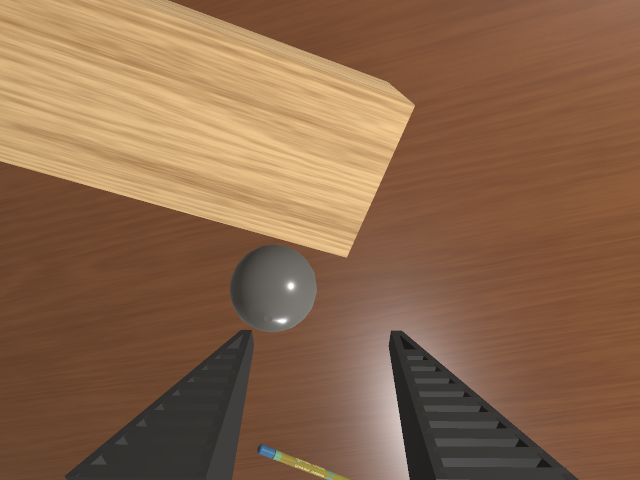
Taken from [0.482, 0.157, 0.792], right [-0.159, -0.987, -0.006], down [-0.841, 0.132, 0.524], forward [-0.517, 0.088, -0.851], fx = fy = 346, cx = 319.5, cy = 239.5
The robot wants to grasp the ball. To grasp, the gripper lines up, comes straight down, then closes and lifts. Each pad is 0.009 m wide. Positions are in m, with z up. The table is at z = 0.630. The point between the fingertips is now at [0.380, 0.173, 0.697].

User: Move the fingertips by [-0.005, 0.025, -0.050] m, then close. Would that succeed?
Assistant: Yes

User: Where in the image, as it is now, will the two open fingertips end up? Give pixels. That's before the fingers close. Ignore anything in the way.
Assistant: [224, 277] and [325, 277]

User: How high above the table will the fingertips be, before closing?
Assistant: 0.017 m

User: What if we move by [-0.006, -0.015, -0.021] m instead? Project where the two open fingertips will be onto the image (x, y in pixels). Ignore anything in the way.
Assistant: [296, 308] and [415, 308]

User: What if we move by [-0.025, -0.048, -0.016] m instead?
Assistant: [376, 338] and [493, 338]

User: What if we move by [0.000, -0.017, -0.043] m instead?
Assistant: [301, 266] and [410, 267]

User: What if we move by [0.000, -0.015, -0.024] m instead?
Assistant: [294, 292] and [414, 292]

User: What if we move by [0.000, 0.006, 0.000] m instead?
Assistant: [238, 338] and [373, 339]

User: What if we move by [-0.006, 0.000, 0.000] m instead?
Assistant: [256, 348] and [390, 348]

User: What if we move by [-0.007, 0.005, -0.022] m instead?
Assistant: [253, 312] and [370, 312]

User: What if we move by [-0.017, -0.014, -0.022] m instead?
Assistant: [300, 324] and [414, 325]
